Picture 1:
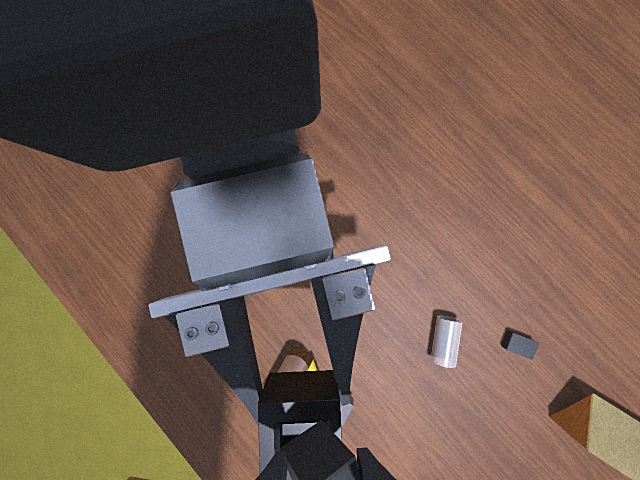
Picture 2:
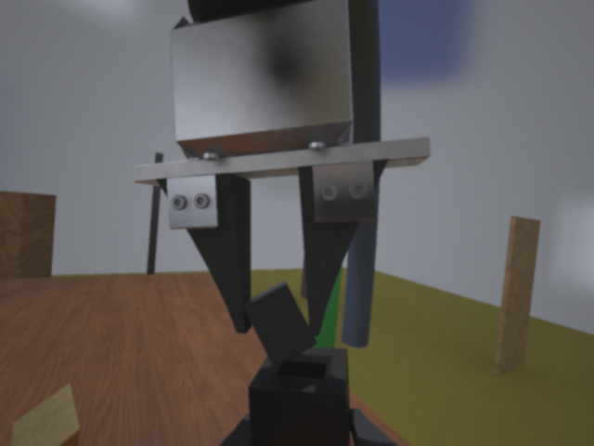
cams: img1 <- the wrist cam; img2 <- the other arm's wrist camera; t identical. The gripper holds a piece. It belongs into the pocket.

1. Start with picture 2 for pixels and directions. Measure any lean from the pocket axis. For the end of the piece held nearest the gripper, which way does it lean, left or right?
left

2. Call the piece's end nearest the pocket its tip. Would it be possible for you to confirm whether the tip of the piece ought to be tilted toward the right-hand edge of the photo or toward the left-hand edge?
It ought to be tilted toward the left-hand edge.

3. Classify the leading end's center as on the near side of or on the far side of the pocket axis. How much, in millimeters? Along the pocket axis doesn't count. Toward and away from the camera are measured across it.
Near side, 2.2 mm

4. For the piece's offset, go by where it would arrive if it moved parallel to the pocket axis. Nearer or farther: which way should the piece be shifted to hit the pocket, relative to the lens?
Farther

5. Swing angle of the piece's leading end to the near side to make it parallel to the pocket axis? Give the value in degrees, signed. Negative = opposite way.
-5

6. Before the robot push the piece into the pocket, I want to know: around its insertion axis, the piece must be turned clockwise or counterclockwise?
Clockwise

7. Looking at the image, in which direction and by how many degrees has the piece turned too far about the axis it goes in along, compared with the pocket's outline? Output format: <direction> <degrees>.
counterclockwise 17

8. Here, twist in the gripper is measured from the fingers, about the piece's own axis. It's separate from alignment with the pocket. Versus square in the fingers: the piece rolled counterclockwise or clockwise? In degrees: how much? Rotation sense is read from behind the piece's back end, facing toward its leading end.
Counterclockwise, 17°
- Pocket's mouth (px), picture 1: x=302, y=442
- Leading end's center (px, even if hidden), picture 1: x=305, y=446
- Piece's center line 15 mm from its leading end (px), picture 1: x=326, y=475
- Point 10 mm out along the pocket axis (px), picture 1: x=301, y=462
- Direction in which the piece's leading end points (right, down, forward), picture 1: [-0.45, 0.07, 0.89]
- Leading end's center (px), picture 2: x=295, y=350
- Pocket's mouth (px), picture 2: x=301, y=364
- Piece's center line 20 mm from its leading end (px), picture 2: x=268, y=297
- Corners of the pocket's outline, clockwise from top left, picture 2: x=282, y=355, x=326, y=357, x=323, y=375, x=274, y=372
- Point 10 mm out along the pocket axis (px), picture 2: x=300, y=336
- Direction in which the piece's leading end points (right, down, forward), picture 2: [0.47, 0.88, -0.06]
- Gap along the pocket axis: 6.0 mm
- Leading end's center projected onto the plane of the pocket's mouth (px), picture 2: x=296, y=368
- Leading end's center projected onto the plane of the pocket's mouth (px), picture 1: x=306, y=435

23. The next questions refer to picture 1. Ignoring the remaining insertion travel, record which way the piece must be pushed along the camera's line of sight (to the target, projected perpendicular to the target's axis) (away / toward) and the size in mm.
Away, 2.6 mm

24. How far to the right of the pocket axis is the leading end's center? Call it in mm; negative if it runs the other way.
1.2

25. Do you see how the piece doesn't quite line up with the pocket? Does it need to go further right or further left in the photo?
It needs to go further left.
